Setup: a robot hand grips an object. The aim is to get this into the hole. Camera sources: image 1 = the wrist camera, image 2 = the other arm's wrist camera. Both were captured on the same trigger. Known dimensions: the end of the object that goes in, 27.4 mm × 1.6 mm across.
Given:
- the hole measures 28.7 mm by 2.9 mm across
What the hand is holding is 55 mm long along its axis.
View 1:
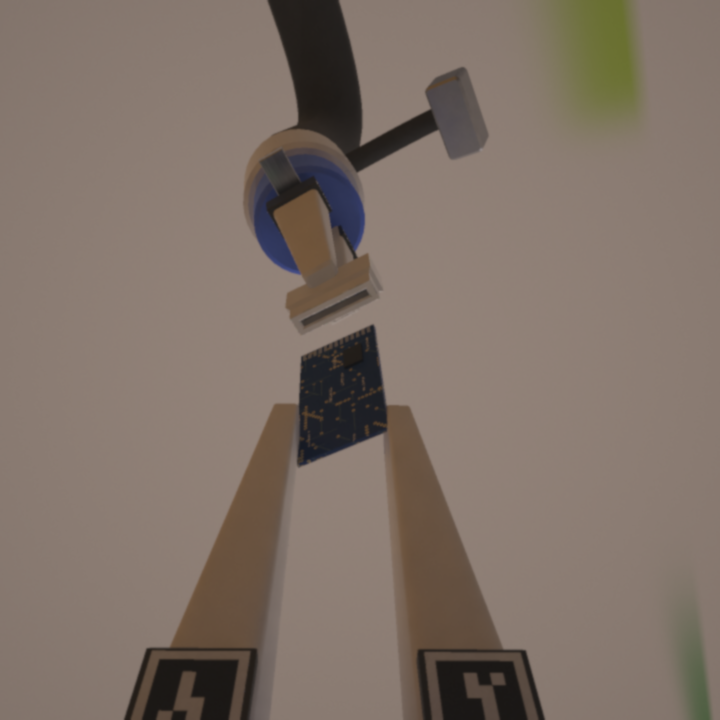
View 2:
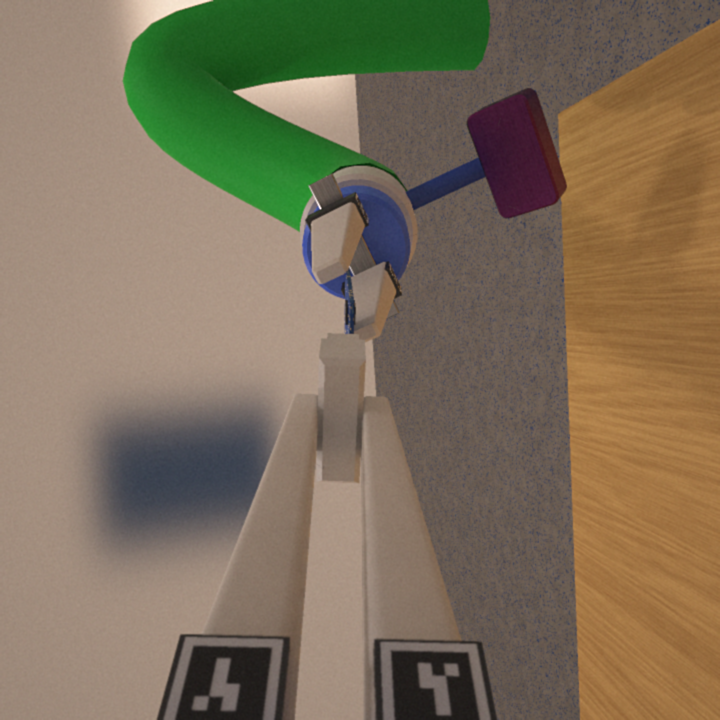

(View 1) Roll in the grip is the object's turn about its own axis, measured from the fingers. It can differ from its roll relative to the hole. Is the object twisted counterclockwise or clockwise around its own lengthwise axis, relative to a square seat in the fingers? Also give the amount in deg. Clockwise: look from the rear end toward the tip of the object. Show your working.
Across its tip, its midline runs from (302, 357) to (374, 325)
Square in the fingers, that would run from (297, 341) to (378, 341)
So it's rolled about 28° counterclockwise
Final answer: counterclockwise, 28 degrees
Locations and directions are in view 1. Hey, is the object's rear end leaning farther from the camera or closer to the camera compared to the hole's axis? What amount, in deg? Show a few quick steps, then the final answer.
Tip at (337, 341)
50 mm back along its center line: (341, 436)
If it were straight, that would be at (341, 431)
The difference has a component of 5.8 px farther from the camera
At about 2.96 px/mm, that's 5.8 / 2.96 = 2.0 mm
Its rear end leans asin(2.0 / 50) = 2° that way, so its tip points closer to the camera
Final answer: farther, 2 degrees
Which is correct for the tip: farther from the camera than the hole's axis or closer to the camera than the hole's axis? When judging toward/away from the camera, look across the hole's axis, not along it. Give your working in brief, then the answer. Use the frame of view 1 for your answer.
View 1: tip at (337, 341), hole at (334, 308)
View 2: tip at (351, 341), hole at (341, 387)
Let g be the gap along the axis, d the offset away from view 1's camera, and s the offset to the right in view 1
s ≈ 0.8 mm
In view 1 it looks 11.2 mm out along the axis: 0.44 g + 0.9 d = 11.2
In view 2 it looks 16.2 mm out along the axis: 0.43 g - 0.4 d + 0.81 s = 16.2
Solving: g = 32.8 mm, d = -3.6 mm
Final answer: closer
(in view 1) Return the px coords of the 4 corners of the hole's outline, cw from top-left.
(300, 321), (366, 289), (369, 295), (304, 327)
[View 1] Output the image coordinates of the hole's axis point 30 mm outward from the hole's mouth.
(335, 346)
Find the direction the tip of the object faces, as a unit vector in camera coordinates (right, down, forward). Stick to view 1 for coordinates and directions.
[-0.05, -0.54, 0.84]
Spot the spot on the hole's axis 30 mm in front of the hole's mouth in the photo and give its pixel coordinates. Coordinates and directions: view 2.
(342, 349)
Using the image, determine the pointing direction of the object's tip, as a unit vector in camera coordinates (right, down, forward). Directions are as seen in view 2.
[0.05, 0.38, -0.92]
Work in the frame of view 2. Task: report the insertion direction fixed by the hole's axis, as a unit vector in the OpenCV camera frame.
[0.01, 0.39, -0.92]
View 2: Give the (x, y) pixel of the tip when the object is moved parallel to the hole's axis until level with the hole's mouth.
(351, 380)
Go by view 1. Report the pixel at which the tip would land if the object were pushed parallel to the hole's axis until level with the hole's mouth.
(336, 300)
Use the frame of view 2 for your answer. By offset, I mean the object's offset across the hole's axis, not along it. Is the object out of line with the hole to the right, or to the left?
right
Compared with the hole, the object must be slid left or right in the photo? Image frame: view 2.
Left
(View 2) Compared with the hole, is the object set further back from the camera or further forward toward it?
Further forward
